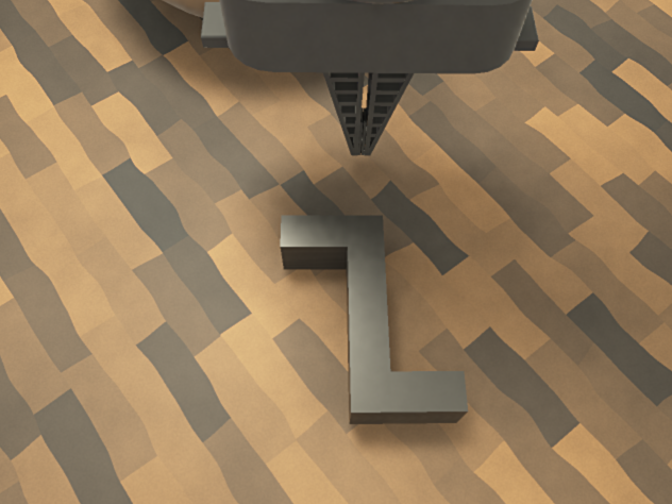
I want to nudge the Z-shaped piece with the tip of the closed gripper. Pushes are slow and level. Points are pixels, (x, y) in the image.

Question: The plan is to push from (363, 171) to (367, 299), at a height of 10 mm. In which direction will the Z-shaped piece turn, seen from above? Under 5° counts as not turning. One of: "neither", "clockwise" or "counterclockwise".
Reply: neither
